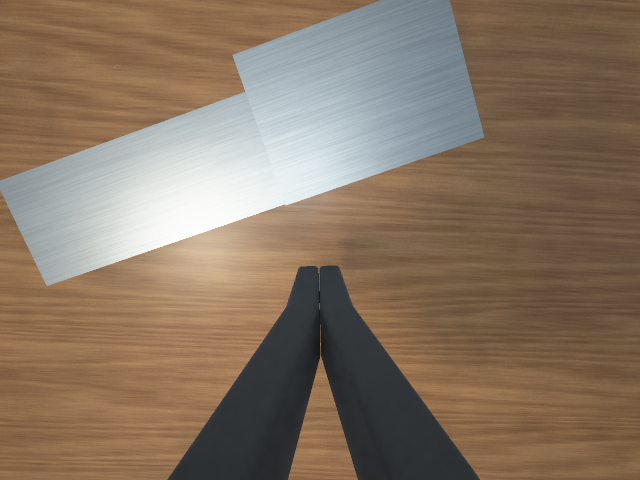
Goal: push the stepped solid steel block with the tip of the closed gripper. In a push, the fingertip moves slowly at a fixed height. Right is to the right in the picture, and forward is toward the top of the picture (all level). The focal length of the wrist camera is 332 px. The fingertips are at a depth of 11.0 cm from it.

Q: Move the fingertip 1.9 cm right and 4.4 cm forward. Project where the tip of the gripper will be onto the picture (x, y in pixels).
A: [379, 154]

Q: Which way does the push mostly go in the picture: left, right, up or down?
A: up

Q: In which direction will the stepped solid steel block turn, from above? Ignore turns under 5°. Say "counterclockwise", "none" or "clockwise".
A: counterclockwise

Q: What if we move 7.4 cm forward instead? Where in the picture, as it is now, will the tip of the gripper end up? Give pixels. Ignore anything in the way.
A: [319, 49]

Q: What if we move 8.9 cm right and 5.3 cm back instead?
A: [566, 433]

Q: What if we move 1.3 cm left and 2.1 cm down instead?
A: [286, 274]
